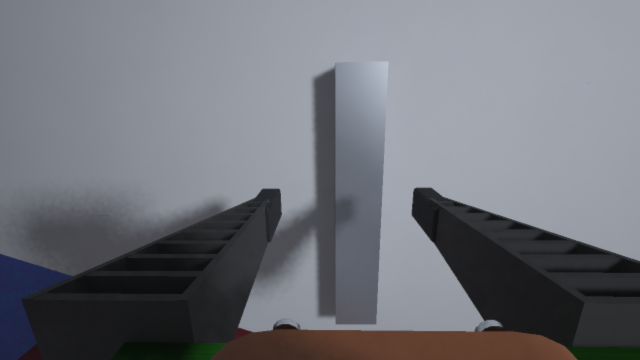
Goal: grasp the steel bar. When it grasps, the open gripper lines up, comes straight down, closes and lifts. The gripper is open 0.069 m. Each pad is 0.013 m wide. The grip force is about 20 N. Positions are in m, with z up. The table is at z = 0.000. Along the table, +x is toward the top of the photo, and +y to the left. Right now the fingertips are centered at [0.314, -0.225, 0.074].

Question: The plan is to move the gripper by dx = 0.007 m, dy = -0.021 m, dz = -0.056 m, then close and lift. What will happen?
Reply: It swings in the fingers, since they grip too far from its center of mass.

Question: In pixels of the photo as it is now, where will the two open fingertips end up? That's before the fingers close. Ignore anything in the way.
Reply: [321, 166] and [418, 165]

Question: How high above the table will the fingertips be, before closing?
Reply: 0.018 m

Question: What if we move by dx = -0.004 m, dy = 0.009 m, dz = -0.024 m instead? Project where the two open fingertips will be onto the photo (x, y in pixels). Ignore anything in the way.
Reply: [272, 195] and [384, 195]

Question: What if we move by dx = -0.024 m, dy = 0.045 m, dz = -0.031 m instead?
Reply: [223, 220] and [326, 219]
